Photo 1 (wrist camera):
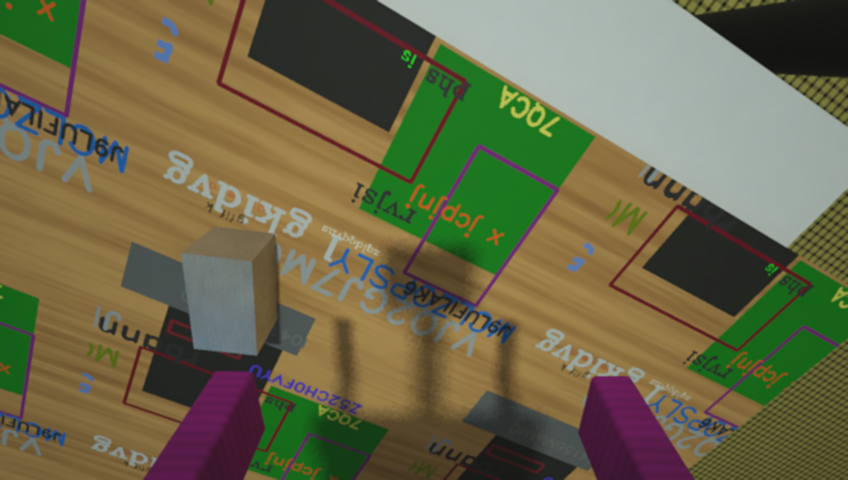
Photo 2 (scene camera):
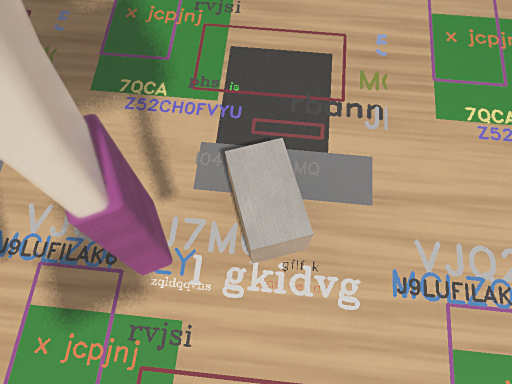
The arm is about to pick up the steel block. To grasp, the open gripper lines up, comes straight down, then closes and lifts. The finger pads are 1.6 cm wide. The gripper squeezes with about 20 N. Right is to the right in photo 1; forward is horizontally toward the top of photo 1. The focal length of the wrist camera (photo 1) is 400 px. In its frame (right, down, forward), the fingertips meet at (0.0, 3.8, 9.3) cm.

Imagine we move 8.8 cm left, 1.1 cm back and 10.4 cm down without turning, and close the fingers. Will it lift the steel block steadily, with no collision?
Yes.

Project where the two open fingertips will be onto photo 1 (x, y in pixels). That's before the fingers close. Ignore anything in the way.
(163, 246) and (319, 248)

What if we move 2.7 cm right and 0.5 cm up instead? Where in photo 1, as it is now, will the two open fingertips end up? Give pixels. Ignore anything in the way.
(373, 418) and (712, 422)

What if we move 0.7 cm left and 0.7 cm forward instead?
(222, 378) and (556, 382)

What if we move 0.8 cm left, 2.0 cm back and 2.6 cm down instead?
(275, 384) and (516, 387)

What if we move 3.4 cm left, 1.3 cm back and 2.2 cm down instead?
(179, 374) and (433, 377)

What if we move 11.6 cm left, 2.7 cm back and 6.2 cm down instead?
(43, 328) and (229, 330)

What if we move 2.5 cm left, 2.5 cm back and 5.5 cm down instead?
(259, 337) and (454, 339)

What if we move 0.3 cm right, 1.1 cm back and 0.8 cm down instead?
(291, 408) and (576, 412)

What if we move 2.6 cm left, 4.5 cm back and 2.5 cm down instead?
(234, 441) and (456, 443)
